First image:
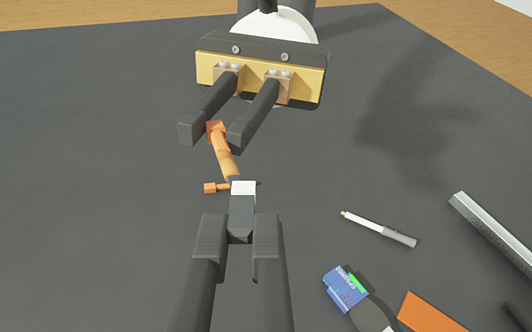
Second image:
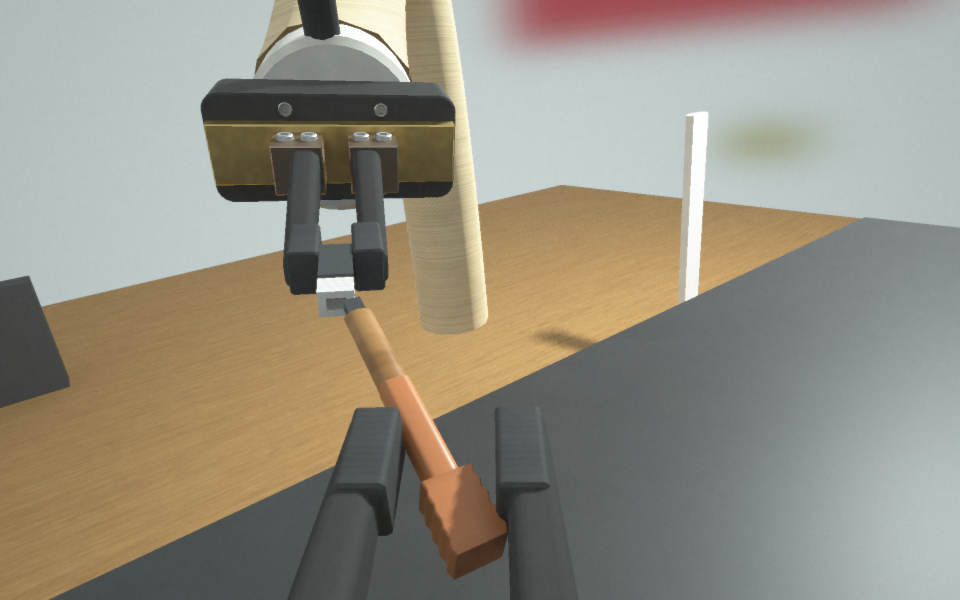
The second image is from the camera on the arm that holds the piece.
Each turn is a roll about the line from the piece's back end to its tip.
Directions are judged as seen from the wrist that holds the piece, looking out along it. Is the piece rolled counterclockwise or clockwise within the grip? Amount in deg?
Clockwise, 7.8 deg

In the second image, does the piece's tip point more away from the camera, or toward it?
Away
